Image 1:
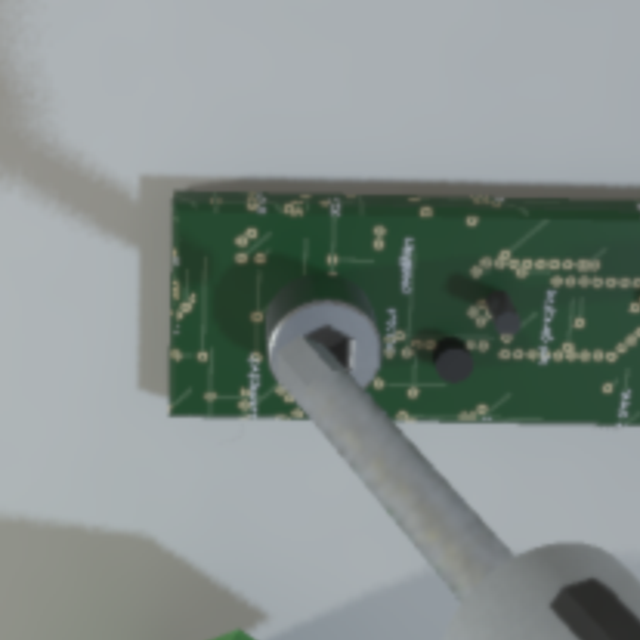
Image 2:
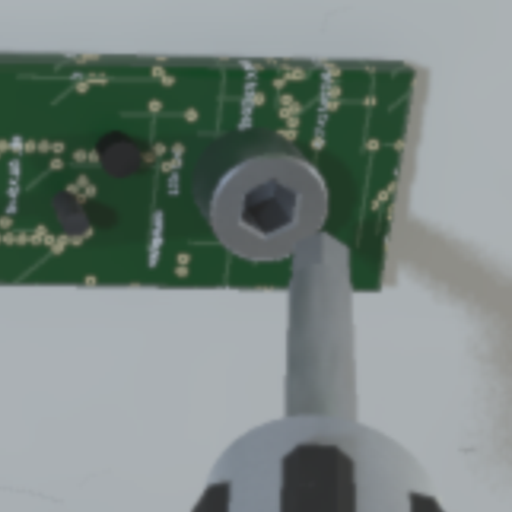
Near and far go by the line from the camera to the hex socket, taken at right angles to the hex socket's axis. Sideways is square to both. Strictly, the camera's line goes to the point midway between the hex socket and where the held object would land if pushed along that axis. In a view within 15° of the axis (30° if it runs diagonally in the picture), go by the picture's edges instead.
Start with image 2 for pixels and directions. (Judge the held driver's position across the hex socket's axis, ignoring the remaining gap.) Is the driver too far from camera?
Yes
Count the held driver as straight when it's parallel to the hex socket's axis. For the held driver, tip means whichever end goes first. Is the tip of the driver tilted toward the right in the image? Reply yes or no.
yes
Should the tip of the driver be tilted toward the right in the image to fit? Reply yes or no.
no
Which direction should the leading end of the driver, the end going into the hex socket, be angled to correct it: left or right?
left
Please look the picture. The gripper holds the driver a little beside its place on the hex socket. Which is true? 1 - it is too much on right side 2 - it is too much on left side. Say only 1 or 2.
1
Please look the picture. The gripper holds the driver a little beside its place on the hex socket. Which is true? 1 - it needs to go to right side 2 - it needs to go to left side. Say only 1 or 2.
2
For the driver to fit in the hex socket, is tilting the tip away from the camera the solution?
No
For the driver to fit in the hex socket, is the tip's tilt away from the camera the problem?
Yes
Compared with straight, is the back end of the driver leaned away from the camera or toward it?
Toward the camera
